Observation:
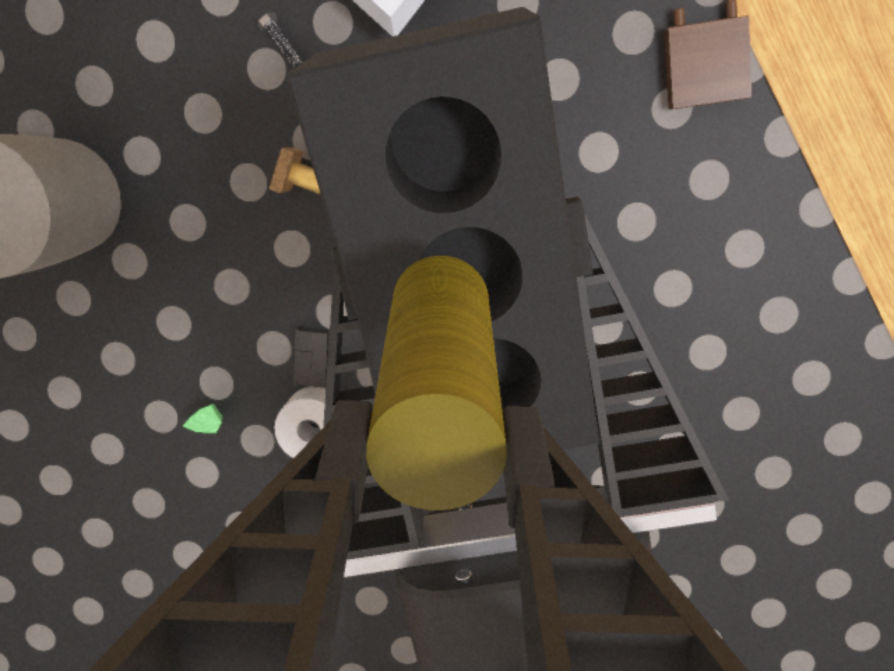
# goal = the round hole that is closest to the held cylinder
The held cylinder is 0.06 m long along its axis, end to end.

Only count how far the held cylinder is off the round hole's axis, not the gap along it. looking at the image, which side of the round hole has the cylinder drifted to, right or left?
left
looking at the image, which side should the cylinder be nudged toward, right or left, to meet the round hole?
right
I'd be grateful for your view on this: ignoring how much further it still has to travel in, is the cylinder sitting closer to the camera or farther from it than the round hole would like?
closer
